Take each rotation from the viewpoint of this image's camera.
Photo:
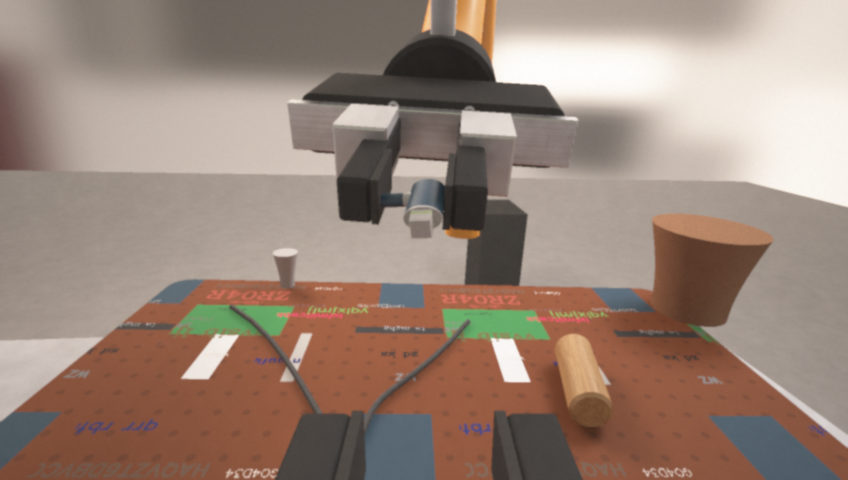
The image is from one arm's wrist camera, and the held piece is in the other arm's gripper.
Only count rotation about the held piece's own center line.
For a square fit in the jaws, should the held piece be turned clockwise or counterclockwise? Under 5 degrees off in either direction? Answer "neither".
clockwise
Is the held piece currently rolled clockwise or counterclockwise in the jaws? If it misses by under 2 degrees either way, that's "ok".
counterclockwise
